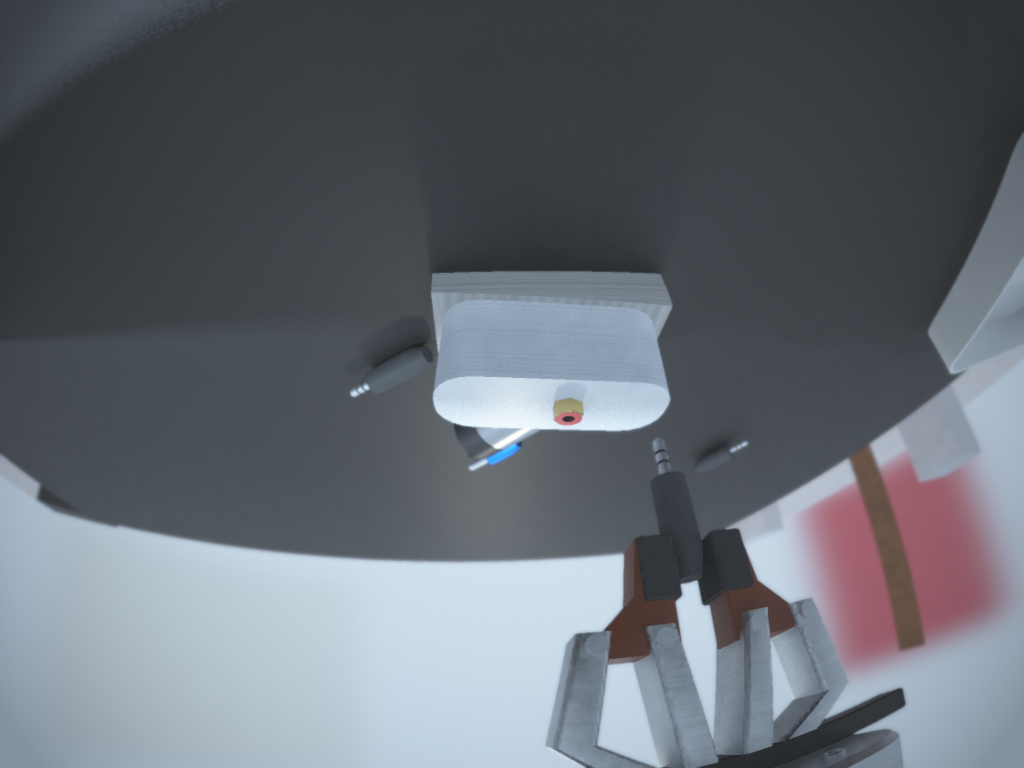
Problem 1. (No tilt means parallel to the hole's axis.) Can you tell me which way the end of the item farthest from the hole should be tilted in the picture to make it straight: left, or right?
Left

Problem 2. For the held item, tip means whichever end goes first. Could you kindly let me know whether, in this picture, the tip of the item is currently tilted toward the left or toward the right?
The tip is tilted toward the left.

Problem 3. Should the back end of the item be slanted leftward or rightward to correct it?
It should be slanted leftward.

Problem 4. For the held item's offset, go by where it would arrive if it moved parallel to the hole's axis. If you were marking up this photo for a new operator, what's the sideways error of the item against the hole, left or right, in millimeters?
Right, 25 mm

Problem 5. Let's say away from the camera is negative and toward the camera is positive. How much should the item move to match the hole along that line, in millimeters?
+7 mm

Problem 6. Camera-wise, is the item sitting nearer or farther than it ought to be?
farther

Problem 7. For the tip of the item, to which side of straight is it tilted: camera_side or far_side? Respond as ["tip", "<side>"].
["tip", "far_side"]

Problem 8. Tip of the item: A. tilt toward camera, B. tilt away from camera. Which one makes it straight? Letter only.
A

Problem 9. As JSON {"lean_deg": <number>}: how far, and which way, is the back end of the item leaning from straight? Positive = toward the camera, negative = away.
{"lean_deg": 10}
